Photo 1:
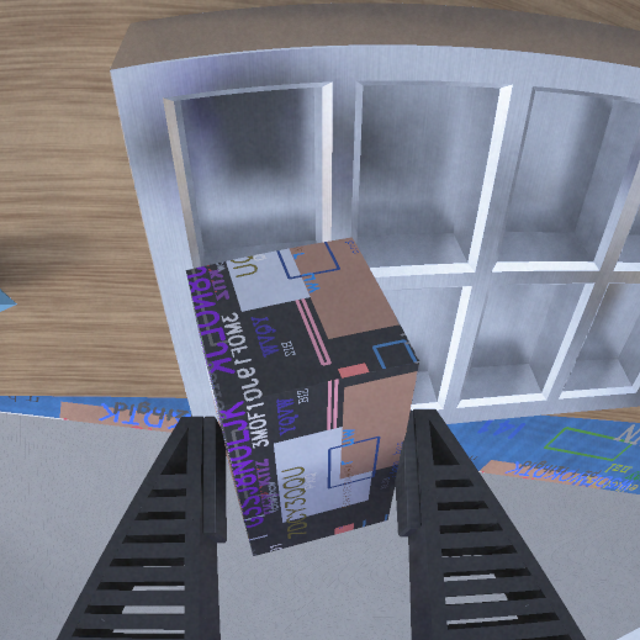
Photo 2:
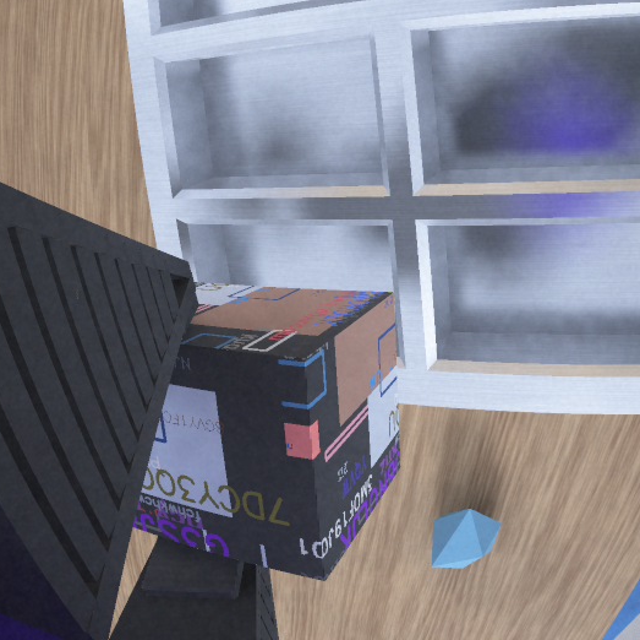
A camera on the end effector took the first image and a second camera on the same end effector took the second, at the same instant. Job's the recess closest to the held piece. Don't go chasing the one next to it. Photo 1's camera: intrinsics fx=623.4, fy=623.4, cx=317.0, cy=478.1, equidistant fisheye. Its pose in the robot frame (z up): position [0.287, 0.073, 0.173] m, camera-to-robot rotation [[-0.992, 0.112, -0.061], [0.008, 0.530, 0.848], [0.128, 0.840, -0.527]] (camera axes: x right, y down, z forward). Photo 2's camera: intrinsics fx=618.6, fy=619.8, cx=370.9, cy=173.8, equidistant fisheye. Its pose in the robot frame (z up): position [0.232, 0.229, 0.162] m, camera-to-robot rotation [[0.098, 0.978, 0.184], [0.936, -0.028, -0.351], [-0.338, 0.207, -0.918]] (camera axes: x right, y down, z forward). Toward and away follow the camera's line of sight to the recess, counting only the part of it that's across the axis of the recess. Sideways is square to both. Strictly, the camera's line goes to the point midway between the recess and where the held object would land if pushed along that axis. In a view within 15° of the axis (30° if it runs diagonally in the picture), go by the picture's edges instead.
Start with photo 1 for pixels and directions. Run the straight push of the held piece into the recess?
Not yet. Tilt the held piece's tail end 9° left, pivoting on its leading end. Shift the held piece 0.8 mm left and 14.6 mm to the near side. Then push it straight in.
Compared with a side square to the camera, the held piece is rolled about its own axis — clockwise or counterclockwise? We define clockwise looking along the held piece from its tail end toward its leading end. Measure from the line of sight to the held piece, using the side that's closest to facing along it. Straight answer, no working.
Clockwise
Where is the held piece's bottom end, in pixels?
(277, 349)
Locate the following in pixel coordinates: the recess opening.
(256, 197)
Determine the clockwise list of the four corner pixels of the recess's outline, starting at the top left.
(173, 104), (323, 90), (323, 275), (204, 288)
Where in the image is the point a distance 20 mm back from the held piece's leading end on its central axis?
(302, 420)
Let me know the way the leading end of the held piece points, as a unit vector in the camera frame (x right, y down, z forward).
[-0.28, -0.82, 0.49]
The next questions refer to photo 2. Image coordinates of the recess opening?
(284, 292)
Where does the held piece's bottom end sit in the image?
(254, 369)
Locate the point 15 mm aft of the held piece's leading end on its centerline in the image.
(209, 399)
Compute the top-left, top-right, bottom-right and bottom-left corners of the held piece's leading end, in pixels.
(132, 277), (394, 291), (400, 467), (151, 423)
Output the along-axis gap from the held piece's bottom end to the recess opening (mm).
39.4
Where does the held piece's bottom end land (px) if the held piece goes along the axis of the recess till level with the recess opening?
(337, 290)
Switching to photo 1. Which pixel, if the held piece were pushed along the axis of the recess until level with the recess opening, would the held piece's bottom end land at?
(264, 243)
